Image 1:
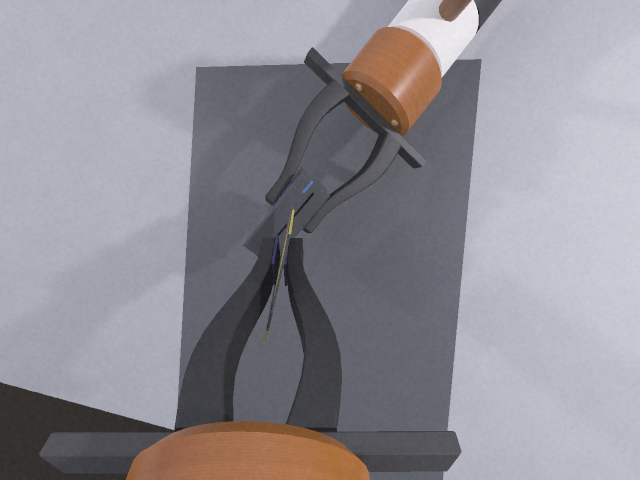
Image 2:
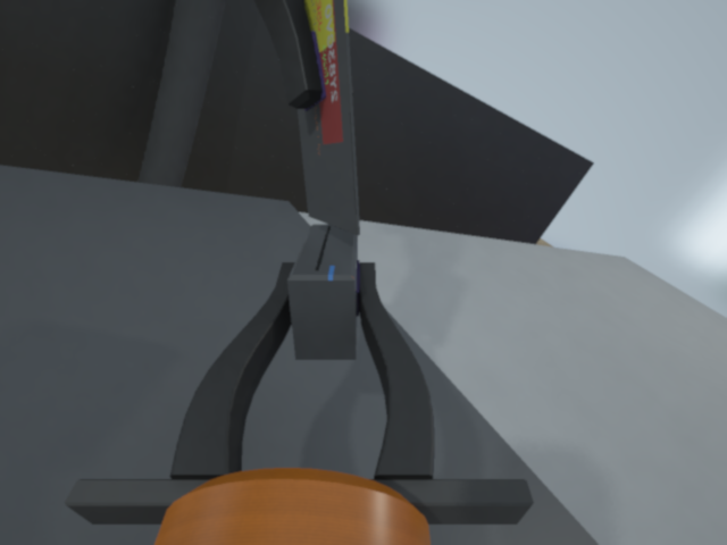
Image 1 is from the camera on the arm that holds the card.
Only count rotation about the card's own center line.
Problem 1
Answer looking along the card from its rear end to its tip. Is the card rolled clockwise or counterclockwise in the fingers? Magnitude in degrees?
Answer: clockwise, 13°
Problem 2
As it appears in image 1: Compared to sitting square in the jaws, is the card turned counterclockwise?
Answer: no
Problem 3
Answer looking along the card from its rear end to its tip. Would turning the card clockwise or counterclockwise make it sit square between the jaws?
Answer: counterclockwise
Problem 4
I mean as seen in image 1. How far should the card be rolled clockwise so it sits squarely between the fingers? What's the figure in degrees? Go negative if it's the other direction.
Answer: -13
